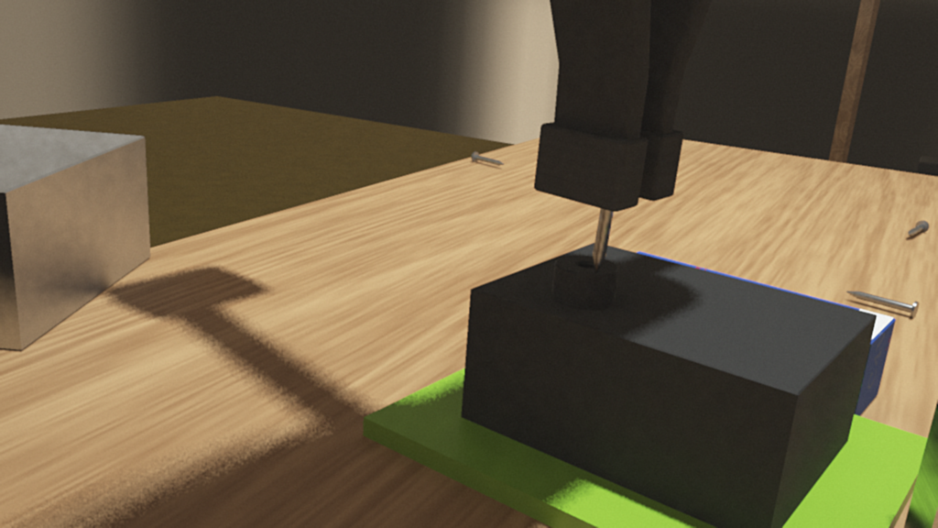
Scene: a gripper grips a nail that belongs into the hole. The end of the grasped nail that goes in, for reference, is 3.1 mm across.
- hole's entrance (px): [587, 264]
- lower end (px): [596, 273]
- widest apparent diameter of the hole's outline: 18 px
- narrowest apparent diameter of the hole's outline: 5 px
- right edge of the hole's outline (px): [596, 265]
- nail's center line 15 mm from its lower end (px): [606, 213]
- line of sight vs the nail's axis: 67 degrees
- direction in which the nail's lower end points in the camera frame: [-0.10, 0.91, 0.40]
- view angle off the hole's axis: 73 degrees
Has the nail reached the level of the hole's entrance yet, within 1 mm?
yes
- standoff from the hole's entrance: 0.2 mm
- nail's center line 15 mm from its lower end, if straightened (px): [603, 211]
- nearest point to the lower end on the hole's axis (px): [587, 263]
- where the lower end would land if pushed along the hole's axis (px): [596, 274]
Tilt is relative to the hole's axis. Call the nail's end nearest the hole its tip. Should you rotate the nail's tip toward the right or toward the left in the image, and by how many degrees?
Toward the right, 3°
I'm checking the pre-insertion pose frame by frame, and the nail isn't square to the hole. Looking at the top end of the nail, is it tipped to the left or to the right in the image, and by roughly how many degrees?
To the right, about 3°
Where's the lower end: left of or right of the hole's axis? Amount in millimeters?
right, 2.4 mm
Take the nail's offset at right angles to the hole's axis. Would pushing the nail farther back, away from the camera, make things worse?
No
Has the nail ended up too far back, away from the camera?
No
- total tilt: 6 degrees
